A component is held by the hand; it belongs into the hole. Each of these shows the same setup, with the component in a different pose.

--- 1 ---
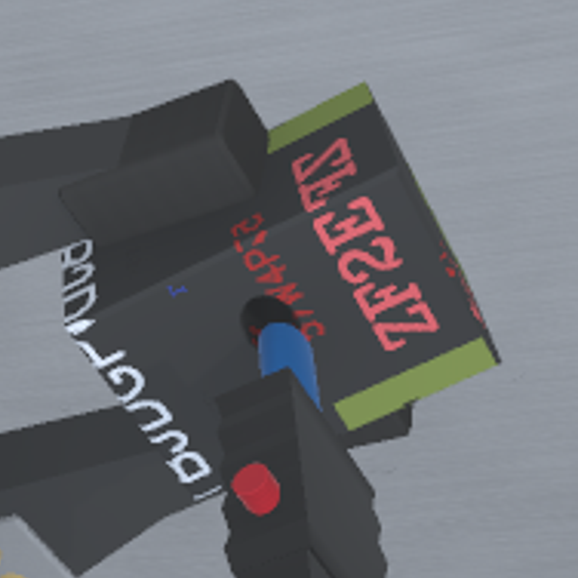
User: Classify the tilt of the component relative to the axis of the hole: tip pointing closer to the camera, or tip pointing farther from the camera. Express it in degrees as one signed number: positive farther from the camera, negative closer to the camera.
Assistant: -1
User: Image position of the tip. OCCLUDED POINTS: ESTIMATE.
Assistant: (285, 347)
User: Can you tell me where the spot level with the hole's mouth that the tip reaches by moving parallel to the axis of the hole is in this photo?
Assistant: (284, 345)

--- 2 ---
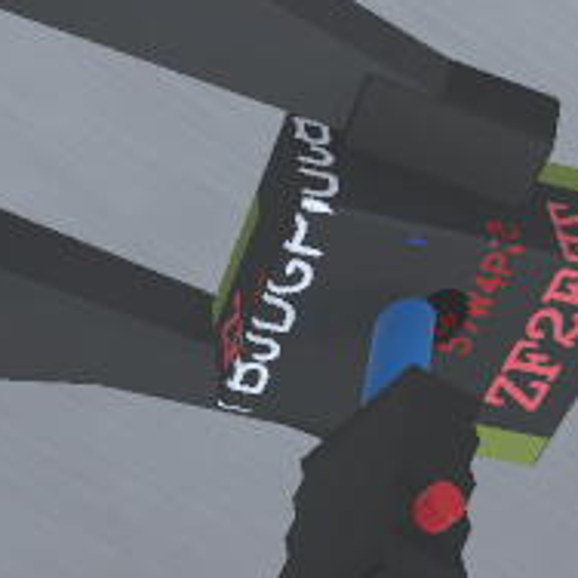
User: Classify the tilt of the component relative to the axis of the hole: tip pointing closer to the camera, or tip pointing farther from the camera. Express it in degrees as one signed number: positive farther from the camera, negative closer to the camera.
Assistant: -3
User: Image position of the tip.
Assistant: (404, 320)
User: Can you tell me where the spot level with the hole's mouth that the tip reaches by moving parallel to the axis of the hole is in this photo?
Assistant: (402, 308)

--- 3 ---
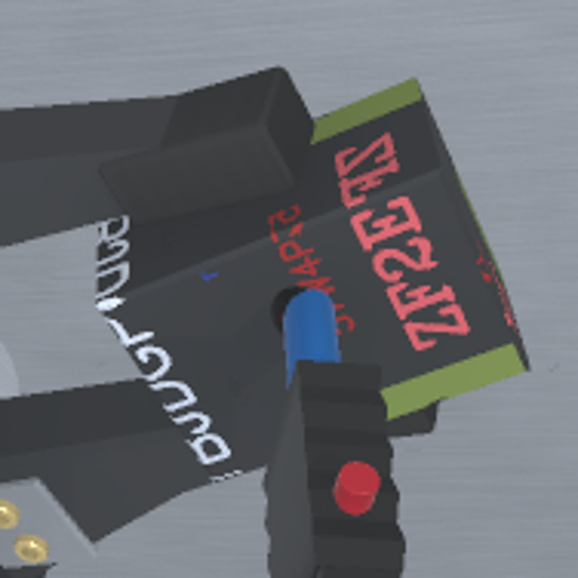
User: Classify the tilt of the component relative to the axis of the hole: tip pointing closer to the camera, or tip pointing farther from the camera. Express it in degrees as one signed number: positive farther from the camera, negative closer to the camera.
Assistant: -8
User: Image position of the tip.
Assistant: (308, 314)
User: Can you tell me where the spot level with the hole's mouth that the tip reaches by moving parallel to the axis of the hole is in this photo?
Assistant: (307, 305)

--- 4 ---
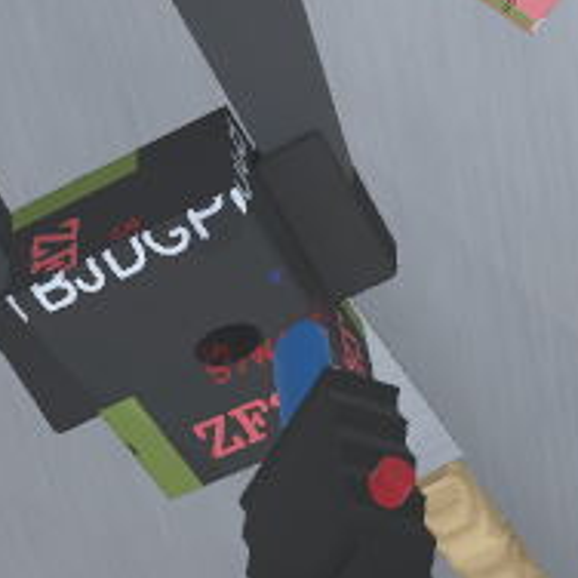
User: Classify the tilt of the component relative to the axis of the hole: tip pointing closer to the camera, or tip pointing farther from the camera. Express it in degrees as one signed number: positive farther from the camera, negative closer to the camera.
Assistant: -1
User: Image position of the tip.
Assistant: (299, 347)
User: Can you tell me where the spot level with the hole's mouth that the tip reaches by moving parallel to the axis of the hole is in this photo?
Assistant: (289, 281)

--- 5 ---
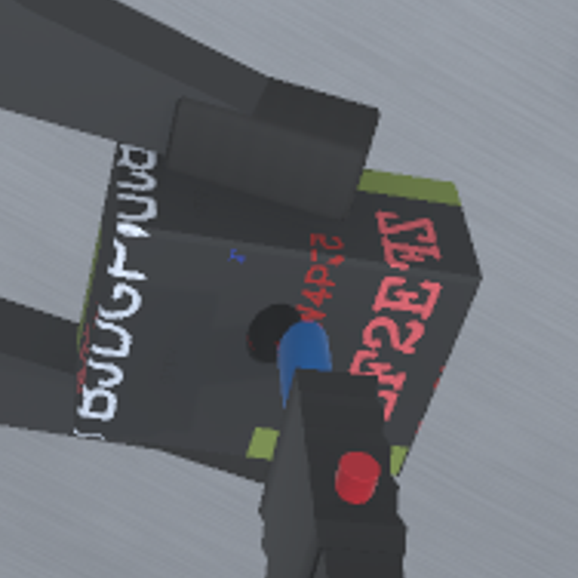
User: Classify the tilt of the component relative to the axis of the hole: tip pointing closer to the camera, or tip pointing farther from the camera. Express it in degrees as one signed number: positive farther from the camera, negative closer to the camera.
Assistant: 0
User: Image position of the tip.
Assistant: (302, 347)
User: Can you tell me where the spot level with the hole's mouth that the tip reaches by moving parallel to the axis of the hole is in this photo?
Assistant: (302, 346)

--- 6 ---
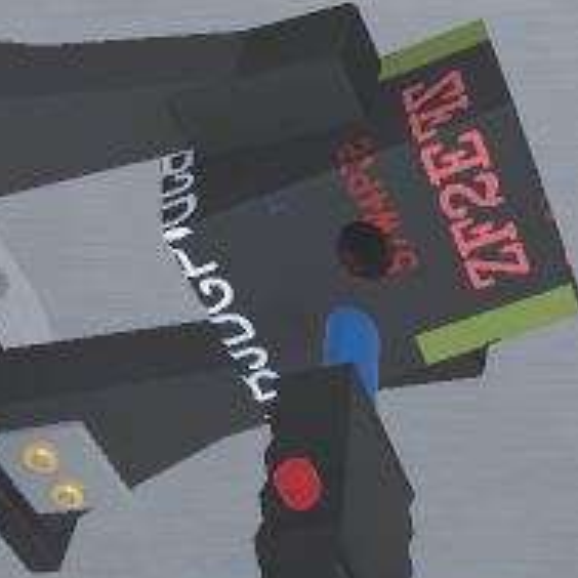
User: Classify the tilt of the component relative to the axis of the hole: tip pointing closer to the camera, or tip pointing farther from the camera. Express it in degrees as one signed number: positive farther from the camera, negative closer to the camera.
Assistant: -2
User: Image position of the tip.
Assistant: (353, 332)
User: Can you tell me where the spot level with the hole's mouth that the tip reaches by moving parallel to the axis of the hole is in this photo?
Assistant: (345, 289)

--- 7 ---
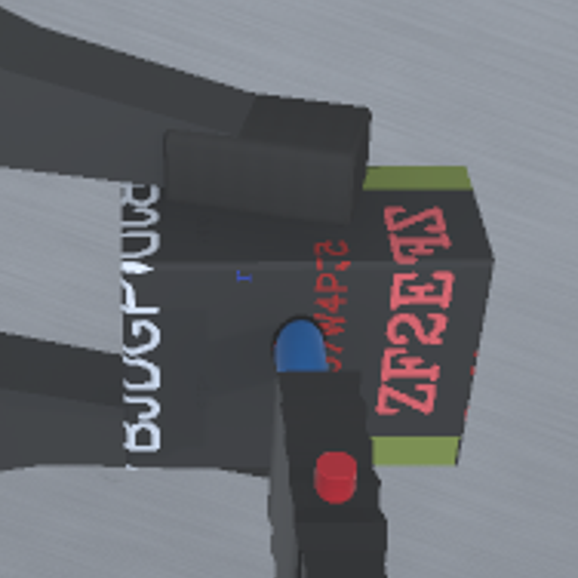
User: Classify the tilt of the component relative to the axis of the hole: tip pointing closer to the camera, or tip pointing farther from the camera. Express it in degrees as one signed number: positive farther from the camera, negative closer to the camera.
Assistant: 0
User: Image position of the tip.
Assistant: (299, 347)
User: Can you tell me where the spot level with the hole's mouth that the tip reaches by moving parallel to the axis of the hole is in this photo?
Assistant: (298, 346)

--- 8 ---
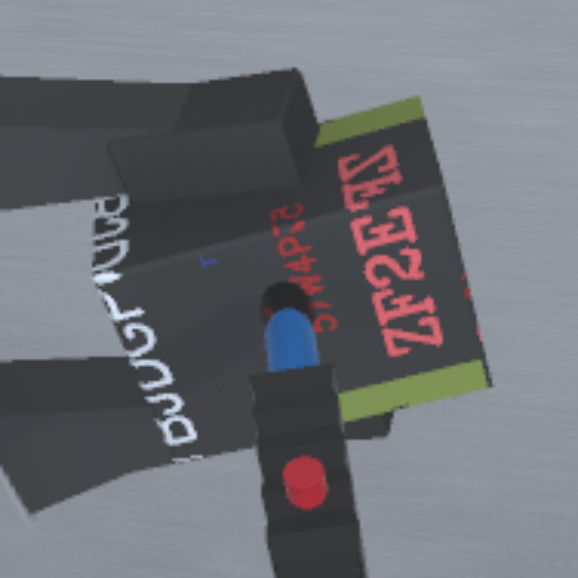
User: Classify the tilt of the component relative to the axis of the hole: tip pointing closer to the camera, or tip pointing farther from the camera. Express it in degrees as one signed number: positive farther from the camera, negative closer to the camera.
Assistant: -3
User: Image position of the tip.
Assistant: (289, 334)
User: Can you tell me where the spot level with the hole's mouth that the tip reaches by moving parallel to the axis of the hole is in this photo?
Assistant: (285, 301)
